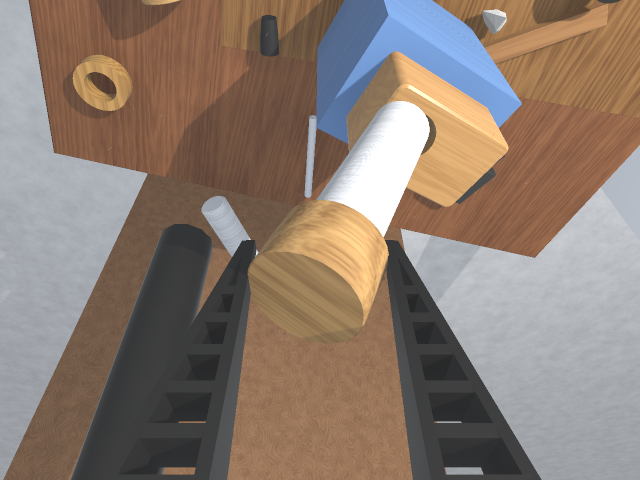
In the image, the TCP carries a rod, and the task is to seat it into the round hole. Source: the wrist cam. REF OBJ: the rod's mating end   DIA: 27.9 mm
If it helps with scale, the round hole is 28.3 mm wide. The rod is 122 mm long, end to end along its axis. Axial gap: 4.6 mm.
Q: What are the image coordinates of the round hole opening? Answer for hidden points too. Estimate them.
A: [408, 136]

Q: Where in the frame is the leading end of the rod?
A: [401, 127]

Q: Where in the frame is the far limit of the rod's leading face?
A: [405, 148]

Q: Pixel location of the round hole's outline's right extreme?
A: [435, 128]

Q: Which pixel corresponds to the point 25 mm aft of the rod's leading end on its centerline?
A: [388, 150]

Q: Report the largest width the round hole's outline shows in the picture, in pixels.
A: 57

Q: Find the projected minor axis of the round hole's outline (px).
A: 47

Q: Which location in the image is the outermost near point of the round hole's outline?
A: [402, 112]

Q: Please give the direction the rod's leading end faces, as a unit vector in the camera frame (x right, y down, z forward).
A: [0.37, -0.60, 0.71]

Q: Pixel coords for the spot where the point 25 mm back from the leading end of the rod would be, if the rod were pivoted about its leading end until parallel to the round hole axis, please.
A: [408, 155]

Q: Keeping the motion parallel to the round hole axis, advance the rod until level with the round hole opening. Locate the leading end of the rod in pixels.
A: [400, 122]

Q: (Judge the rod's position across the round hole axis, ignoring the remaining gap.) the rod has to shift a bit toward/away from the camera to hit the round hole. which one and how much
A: away, 9 mm

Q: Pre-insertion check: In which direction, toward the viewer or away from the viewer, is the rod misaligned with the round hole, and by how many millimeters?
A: Toward the viewer, 9 mm

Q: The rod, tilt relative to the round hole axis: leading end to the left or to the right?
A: Right

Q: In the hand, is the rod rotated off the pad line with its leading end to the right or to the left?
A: Right

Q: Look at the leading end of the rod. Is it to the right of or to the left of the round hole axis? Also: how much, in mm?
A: 2 mm left

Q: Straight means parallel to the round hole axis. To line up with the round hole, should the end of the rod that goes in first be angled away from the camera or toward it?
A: toward

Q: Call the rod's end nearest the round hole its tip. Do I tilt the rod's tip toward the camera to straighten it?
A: Yes.

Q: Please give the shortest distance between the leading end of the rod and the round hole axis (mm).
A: 10
